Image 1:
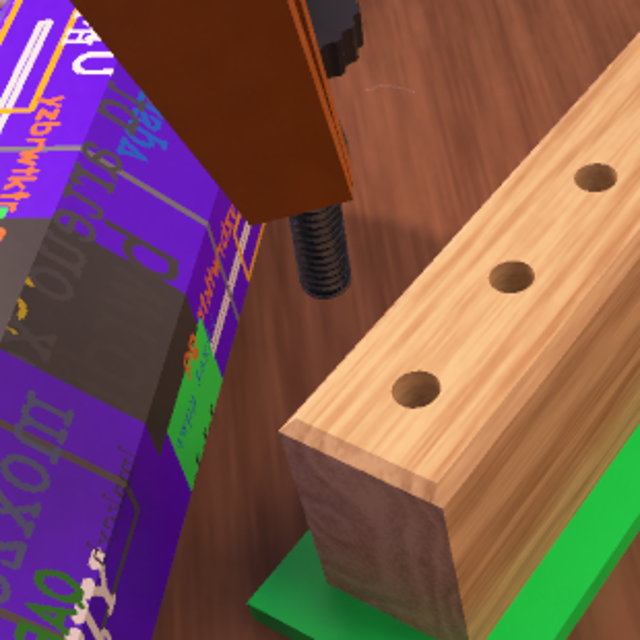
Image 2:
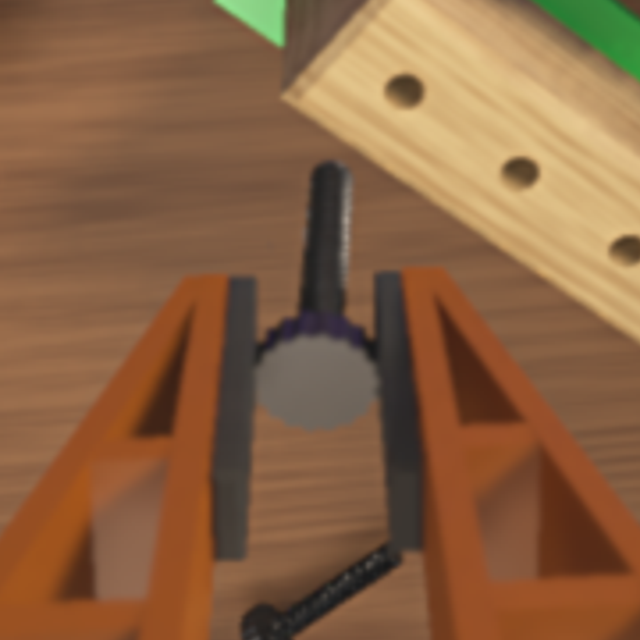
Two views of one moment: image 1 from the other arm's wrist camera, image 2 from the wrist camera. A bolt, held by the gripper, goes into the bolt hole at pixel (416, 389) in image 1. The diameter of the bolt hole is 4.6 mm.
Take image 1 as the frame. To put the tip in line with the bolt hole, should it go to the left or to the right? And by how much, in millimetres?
right, 5.3 mm

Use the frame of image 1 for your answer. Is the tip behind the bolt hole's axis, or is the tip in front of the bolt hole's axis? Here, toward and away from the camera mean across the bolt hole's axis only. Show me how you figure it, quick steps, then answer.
Image 1: tip at (326, 281), bolt hole at (416, 389)
Image 2: tip at (331, 176), bolt hole at (404, 92)
Let g be the gap along the axis, d the offset away from image 1's camera, and s the offset to the right in image 1
s ≈ -5.3 mm
In image 1 it looks 9.5 mm out along the axis: 0.67 g + 0.75 d + 0.02 s = 9.5
In image 2 it looks -7.5 mm across the axis (right is positive): 1.0 d - 0.03 s = -7.5
Solving: g = 22.9 mm, d = -7.7 mm
Answer: in front
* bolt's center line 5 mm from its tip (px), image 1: (318, 236)
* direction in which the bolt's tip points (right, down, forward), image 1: [-0.02, 0.62, 0.78]
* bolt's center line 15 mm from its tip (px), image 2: (323, 289)
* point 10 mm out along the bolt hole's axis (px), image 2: (410, 142)
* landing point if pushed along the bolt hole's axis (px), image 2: (327, 55)
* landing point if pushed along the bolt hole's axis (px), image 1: (372, 465)

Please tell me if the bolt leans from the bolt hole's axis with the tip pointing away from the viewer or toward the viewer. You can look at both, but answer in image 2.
toward

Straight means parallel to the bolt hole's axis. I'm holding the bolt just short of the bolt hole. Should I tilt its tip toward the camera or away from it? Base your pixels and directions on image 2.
Away from the camera.
